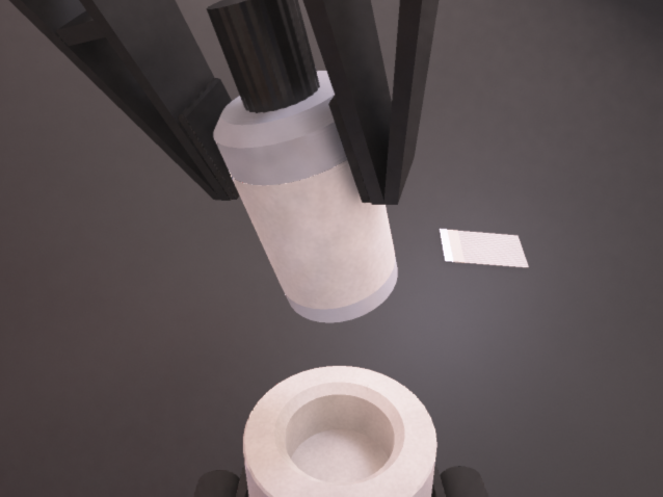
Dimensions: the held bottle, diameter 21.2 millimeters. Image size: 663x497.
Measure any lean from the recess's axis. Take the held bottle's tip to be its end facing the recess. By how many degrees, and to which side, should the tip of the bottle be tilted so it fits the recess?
13° to the left

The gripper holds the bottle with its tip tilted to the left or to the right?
The tip is tilted to the right.

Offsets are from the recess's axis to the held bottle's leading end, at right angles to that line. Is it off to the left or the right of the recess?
right

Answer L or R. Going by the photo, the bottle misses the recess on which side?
R

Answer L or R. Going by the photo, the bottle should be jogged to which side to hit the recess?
L

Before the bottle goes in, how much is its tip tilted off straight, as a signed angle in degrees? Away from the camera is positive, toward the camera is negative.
+17°

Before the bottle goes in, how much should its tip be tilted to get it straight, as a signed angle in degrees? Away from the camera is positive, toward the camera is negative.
-17°

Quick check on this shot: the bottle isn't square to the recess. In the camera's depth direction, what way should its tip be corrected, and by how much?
Toward the camera, 17°

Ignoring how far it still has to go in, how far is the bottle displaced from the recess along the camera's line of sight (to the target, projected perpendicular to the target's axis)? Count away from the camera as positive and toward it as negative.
+3 mm
